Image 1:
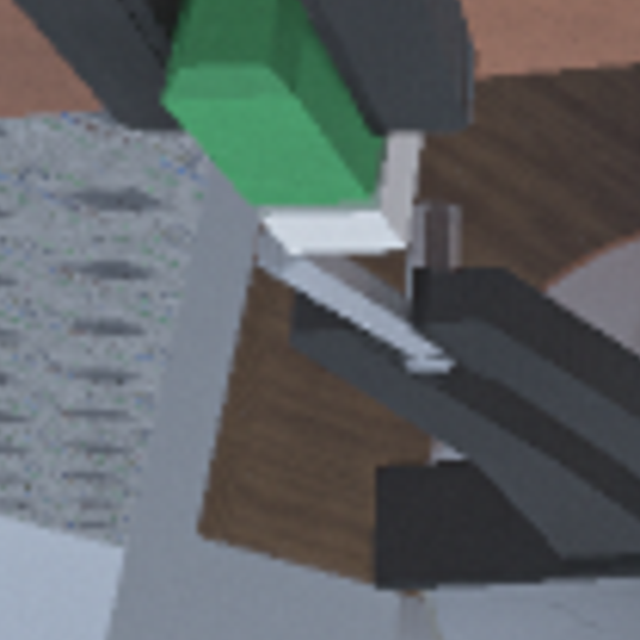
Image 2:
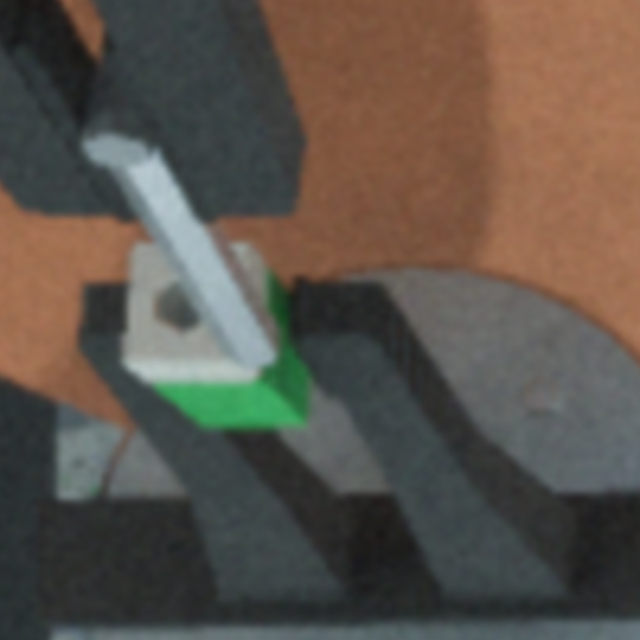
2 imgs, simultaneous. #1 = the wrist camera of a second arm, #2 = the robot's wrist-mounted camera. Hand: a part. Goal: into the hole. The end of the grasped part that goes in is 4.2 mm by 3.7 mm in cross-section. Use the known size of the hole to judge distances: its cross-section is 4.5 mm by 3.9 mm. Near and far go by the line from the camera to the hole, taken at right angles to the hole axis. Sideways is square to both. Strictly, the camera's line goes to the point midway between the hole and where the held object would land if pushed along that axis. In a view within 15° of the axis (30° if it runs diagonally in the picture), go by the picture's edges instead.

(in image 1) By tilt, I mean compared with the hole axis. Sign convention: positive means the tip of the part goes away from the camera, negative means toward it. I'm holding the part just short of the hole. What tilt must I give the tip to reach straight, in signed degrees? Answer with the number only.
7.8

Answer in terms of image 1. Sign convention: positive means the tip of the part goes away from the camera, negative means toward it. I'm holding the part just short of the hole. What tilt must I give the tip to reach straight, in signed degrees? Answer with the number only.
7.8

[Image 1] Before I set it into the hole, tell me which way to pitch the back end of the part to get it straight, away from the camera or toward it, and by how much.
Toward the camera by 7.8°

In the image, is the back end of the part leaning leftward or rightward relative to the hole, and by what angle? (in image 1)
Rightward, 7.3°

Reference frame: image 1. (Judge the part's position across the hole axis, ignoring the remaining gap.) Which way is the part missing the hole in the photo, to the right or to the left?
It's missing it to the left.
